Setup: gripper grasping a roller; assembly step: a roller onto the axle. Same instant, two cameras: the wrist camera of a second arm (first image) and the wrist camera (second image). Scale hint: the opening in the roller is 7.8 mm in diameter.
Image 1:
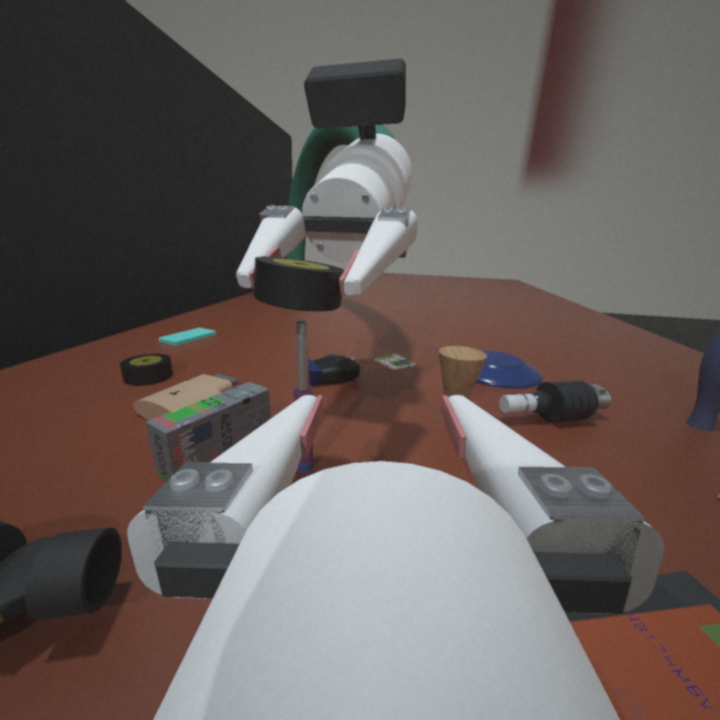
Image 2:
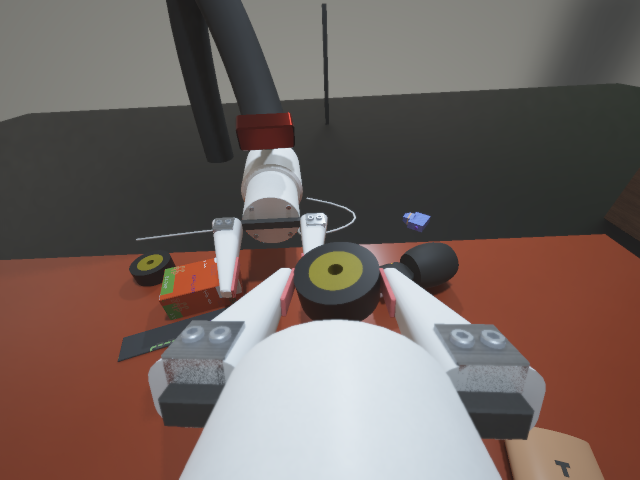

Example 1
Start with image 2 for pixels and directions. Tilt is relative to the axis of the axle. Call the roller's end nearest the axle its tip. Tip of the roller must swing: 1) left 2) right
1
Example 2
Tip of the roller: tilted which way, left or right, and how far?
7° to the right
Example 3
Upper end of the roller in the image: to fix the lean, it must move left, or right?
right
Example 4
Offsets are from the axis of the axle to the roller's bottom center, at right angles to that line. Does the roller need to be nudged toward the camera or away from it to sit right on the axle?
Toward it
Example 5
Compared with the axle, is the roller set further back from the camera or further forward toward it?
Further back
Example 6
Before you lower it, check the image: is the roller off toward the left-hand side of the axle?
Yes
